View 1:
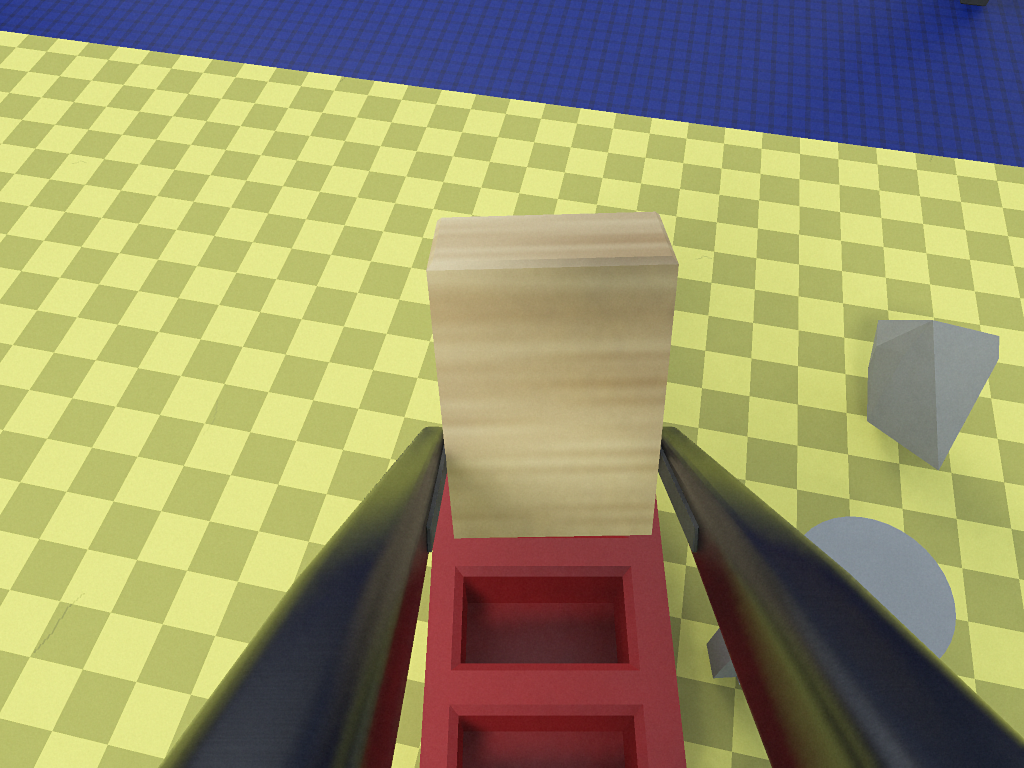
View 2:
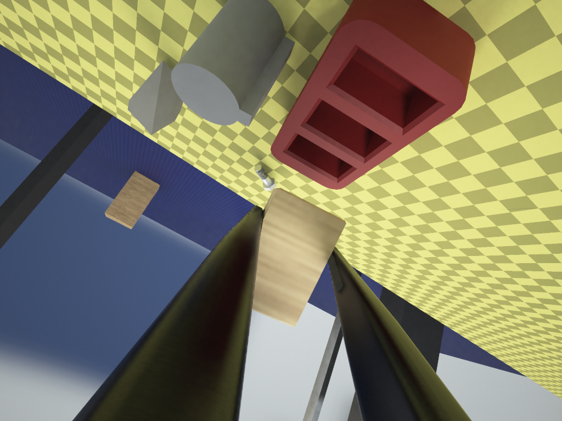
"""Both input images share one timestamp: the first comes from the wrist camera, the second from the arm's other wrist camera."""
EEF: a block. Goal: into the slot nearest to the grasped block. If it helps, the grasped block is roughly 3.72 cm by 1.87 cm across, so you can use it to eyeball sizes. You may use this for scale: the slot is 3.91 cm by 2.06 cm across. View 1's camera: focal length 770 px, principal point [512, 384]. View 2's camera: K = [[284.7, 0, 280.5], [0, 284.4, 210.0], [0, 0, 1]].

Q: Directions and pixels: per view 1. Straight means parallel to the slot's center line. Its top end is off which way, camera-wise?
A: Away from the camera.

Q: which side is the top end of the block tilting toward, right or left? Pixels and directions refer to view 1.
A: left

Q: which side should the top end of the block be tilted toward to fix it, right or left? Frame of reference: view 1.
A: right

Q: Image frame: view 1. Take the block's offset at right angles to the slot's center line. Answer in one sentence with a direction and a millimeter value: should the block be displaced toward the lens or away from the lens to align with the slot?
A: It should be displaced 10 mm toward the lens.

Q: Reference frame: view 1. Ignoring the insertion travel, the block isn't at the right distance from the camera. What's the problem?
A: It's too far from the camera.

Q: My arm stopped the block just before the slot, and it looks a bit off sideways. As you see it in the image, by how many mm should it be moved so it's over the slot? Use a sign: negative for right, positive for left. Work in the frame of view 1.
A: -1 mm

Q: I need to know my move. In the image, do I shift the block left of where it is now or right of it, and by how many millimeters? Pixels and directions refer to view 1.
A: Right of it, 1 mm

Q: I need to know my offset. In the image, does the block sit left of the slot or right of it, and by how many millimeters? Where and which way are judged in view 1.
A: Left of it, 1 mm
